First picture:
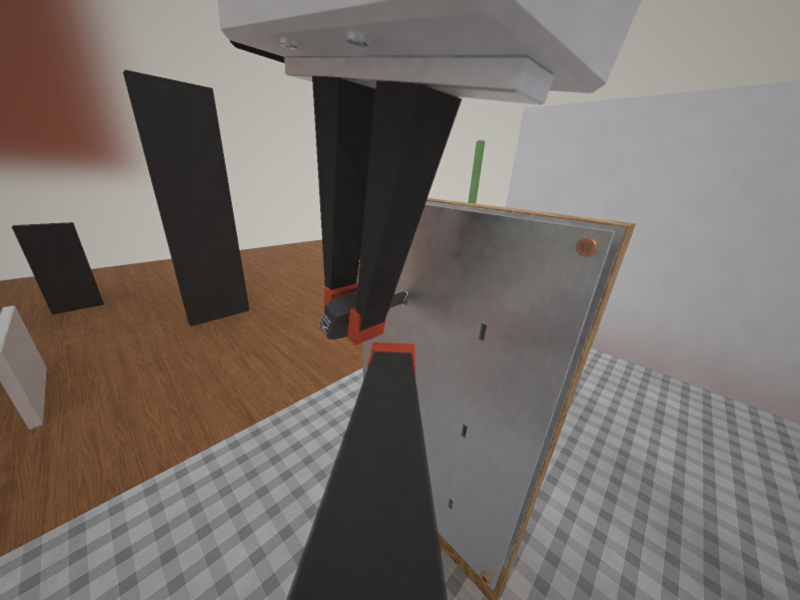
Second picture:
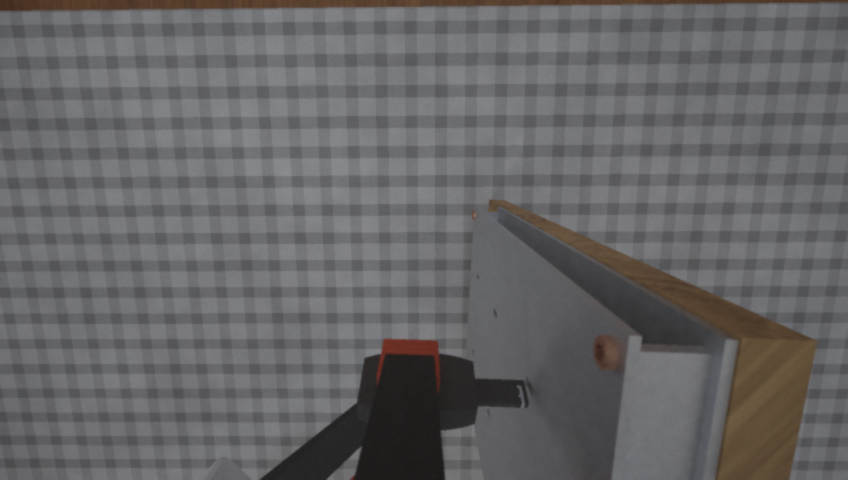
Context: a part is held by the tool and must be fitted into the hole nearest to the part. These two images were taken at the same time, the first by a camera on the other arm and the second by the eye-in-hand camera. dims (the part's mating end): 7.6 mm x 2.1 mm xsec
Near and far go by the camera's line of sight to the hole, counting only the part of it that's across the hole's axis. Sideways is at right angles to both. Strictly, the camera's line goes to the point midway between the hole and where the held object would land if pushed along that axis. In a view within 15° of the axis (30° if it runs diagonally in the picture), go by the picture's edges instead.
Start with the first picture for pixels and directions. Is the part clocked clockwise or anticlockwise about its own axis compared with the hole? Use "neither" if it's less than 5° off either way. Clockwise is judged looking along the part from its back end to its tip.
Clockwise
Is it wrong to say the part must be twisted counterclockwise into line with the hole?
No
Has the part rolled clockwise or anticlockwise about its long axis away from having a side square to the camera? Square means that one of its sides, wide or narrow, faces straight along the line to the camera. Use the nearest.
Anticlockwise
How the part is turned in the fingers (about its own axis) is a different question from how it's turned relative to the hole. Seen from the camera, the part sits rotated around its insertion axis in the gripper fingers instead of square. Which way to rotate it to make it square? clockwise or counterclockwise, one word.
counterclockwise
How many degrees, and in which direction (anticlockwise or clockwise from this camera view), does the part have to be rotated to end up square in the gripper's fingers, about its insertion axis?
15°, anticlockwise
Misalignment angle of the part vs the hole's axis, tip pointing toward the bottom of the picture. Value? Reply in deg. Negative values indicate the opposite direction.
0
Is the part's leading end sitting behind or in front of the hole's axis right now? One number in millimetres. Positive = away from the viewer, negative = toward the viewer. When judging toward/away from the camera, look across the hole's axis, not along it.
-2
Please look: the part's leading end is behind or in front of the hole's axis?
In front
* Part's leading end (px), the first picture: [406, 296]
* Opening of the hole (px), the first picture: [405, 298]
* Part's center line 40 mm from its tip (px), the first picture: [343, 317]
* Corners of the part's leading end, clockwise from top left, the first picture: [407, 290], [410, 292], [404, 302], [402, 300]
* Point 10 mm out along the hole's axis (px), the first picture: [392, 302]
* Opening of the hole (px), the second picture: [529, 386]
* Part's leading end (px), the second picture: [526, 393]
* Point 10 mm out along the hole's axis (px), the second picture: [495, 384]
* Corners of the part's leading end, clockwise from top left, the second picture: [524, 380], [529, 403], [527, 408], [522, 384]
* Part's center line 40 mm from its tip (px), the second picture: [389, 388]
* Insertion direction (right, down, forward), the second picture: [1.00, 0.04, -0.01]
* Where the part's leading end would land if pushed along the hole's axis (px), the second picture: [530, 394]
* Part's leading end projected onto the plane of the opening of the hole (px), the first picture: [408, 296]
